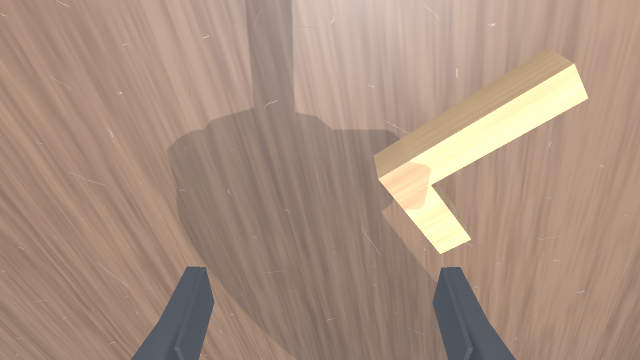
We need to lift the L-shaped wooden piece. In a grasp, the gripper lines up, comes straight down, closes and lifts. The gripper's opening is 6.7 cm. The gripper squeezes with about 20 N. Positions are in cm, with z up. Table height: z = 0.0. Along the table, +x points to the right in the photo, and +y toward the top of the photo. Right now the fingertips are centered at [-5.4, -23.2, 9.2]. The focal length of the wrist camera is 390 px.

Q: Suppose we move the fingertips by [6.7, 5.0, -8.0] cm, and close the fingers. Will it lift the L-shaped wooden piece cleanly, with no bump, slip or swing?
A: No

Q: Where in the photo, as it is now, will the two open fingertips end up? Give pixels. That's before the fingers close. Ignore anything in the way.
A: [409, 38] and [581, 37]

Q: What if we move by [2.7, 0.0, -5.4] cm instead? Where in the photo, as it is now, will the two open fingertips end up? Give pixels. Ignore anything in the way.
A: [306, 181] and [470, 181]

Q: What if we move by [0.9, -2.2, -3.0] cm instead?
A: [260, 260] and [431, 261]

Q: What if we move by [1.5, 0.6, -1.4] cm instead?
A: [264, 236] and [475, 236]

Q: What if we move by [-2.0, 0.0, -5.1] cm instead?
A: [190, 185] and [355, 185]
